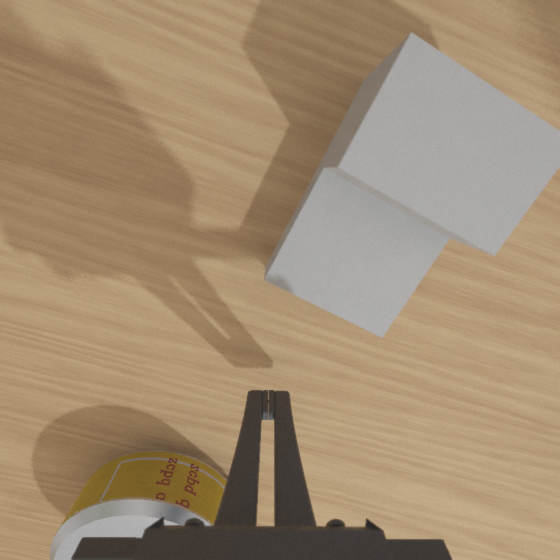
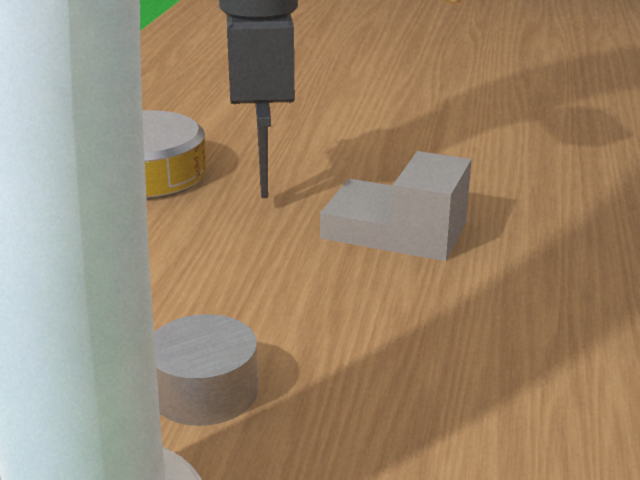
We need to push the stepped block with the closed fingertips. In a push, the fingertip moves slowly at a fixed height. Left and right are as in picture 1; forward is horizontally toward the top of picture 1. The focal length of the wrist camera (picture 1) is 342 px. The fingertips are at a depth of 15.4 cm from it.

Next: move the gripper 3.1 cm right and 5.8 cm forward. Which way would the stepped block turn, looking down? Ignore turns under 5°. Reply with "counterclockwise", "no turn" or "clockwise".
no turn

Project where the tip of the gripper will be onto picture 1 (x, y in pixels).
[344, 270]

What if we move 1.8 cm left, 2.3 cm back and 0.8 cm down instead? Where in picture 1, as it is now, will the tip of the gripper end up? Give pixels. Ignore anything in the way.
[233, 422]
